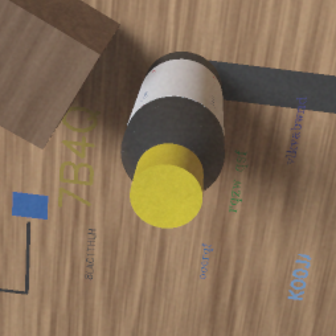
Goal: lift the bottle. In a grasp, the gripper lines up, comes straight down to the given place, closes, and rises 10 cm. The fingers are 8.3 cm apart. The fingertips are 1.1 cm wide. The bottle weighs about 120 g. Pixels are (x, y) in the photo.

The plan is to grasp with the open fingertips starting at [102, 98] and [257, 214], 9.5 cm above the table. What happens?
It's held firmly, and lifts cleanly.
